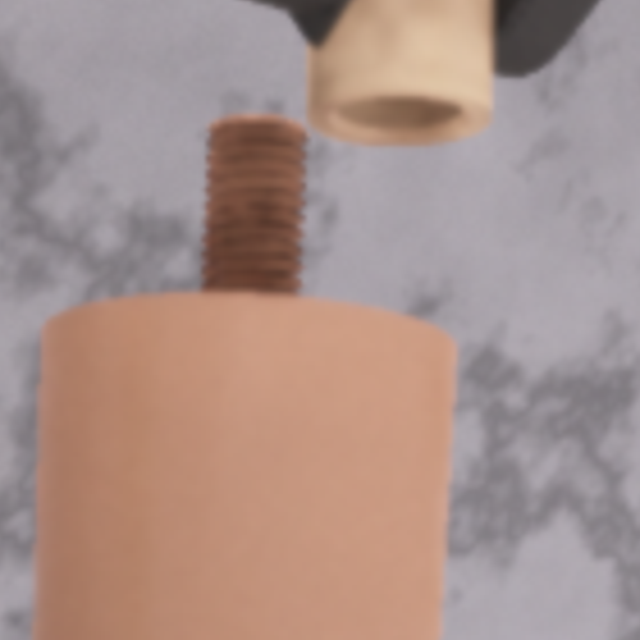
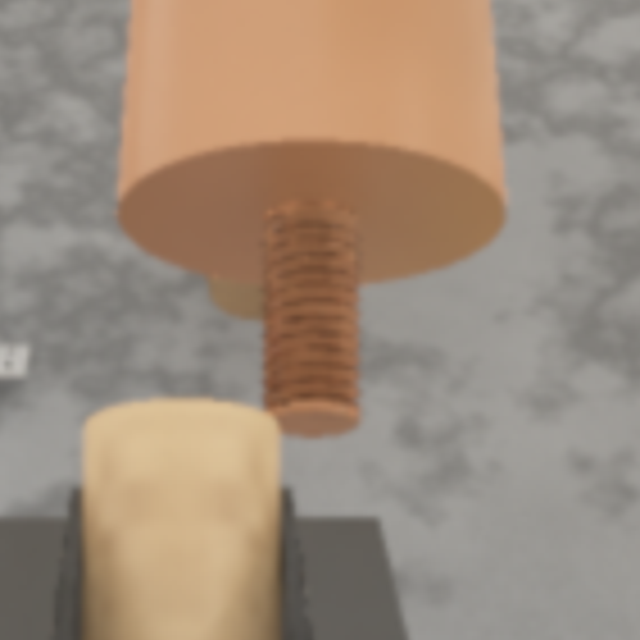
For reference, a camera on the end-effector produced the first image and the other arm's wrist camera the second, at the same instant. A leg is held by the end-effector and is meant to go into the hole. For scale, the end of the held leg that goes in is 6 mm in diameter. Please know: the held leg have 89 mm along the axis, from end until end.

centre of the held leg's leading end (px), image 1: (258, 128)
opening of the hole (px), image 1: (399, 118)
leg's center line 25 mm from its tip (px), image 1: (239, 556)
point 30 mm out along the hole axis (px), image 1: (400, 629)
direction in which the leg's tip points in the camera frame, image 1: [0.05, -0.97, 0.23]
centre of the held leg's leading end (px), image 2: (311, 424)
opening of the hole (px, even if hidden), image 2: (181, 427)
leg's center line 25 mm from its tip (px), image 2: (310, 38)
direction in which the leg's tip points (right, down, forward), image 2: [-0.02, 0.91, -0.42]
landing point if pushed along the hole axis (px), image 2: (312, 445)
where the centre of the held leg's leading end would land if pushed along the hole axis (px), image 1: (258, 107)
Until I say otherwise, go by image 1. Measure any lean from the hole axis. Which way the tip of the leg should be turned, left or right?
It should be turned to the left.
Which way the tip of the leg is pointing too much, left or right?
It points too much to the right.
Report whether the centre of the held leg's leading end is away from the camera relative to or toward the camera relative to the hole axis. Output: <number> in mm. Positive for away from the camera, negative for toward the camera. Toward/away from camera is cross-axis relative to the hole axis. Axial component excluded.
-2
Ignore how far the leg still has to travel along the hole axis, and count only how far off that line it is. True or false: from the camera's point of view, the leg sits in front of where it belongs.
True
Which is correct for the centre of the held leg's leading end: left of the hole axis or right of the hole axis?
left
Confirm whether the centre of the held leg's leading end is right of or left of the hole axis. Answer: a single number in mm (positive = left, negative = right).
8
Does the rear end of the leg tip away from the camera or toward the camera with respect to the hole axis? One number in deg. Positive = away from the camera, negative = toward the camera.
0
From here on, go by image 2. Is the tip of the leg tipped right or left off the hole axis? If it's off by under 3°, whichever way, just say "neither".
neither
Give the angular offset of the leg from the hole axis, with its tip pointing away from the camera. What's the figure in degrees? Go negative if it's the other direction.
-1
